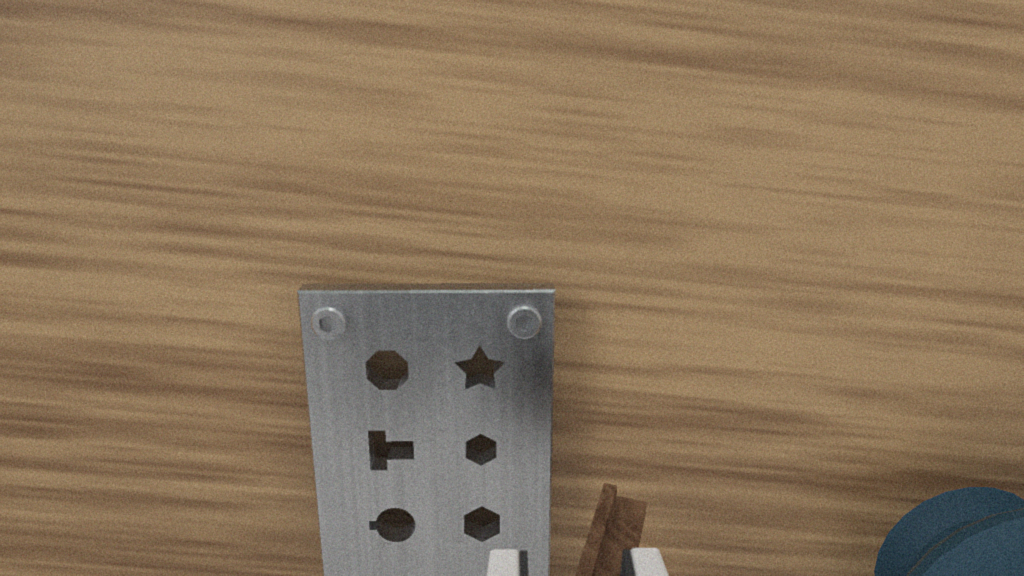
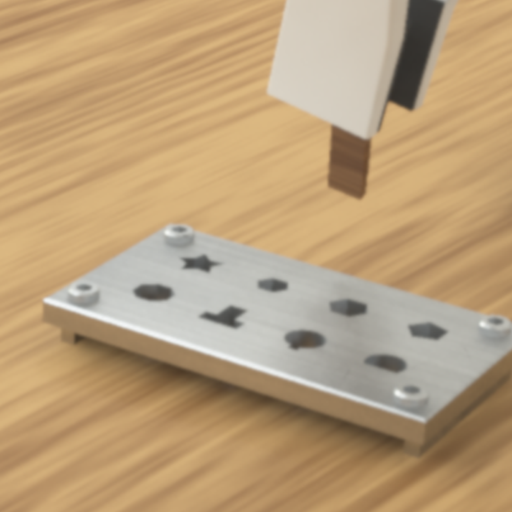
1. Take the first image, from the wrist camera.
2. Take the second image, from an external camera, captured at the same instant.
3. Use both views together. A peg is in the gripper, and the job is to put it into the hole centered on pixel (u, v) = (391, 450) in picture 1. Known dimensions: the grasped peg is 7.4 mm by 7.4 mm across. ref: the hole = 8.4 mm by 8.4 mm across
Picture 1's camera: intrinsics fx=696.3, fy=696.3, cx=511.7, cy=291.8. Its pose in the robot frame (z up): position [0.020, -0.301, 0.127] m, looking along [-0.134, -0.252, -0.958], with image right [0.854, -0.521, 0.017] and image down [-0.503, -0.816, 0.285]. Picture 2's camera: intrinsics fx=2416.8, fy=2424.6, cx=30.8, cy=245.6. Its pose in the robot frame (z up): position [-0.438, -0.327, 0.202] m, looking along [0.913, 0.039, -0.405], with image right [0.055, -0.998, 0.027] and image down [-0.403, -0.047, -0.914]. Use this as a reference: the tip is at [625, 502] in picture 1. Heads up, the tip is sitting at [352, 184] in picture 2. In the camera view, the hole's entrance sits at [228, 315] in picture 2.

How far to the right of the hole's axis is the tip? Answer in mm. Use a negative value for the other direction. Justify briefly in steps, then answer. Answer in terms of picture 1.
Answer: Tip at [625, 502], hole at [391, 450]
Gap along the axis ≈ 13.3 mm
Pushed straight in, it lands at [613, 461]
Its miss has a component of 221.4 px to the right
Scale that way ≈ 5.28 px/mm
Offset = 221.4 / 5.28 = 41.9 mm
Answer: 41.9
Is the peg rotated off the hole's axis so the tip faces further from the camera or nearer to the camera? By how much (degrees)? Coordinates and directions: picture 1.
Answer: 9° nearer
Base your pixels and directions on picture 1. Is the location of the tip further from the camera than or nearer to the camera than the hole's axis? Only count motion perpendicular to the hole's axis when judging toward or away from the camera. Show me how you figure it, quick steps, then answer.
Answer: Picture 1: tip at [625, 502], hole at [391, 450]
Picture 2: tip at [352, 184], hole at [228, 315]
Let g be the gap along the axis, d the offset away from picture 1's camera, and s the offset to the right in picture 1
s ≈ 41.9 mm
In picture 1 it looks -1.7 mm out along the axis: 0.51 g + 0.82 d - 0.26 s = -1.7
In picture 2 it looks 27.2 mm out along the axis: 0.9 g - 0.2 d + 0.38 s = 27.2
Solving: g = 13.2 mm, d = 3.0 mm
Answer: further
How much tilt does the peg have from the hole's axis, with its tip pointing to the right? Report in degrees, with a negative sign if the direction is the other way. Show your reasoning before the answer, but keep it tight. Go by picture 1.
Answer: Tip at [625, 502]
10 mm back along its center line: [614, 543]
If it were straight, that would be at [636, 538]
The difference has a component of 20.7 px to the left
At about 6.27 px/mm, that's 20.7 / 6.27 = 3.3 mm
Its tail end leans asin(3.3 / 10) = 19° that way, so its tip points to the right
Answer: 19
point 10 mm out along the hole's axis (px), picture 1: [382, 479]
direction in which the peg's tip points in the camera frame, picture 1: [0.31, -0.41, 0.86]
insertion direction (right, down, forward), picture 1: [-0.02, -0.28, 0.96]
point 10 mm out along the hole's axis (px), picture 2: [231, 266]
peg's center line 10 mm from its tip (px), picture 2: [355, 146]
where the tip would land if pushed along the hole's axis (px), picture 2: [347, 246]
